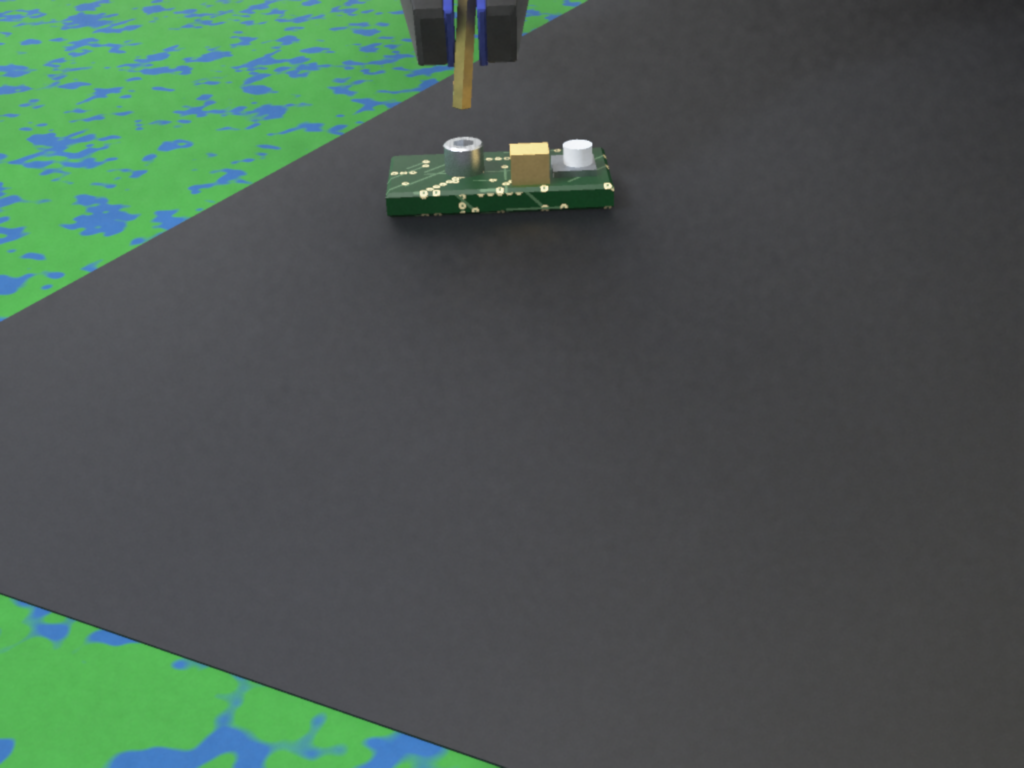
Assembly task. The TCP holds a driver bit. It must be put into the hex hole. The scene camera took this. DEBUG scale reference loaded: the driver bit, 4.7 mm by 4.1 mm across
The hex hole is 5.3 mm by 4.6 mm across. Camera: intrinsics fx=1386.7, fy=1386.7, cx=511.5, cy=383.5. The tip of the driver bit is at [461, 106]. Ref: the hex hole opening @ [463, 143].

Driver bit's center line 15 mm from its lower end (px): [464, 43]
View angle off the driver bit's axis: 67°
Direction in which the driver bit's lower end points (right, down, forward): [-0.07, 0.83, 0.56]
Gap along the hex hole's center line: 7.5 mm
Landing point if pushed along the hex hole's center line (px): [463, 138]
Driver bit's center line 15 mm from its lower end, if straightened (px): [458, 40]

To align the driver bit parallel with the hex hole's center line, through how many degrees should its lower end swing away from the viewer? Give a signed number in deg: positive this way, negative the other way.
-6

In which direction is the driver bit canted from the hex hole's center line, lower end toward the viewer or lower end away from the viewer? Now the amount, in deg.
Away, 6°

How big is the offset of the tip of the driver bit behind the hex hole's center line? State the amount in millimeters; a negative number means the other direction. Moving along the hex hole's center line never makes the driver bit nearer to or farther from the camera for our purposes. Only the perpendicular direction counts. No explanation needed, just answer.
3.5

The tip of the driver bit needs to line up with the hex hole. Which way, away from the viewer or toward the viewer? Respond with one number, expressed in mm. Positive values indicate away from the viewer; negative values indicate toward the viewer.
-3.5
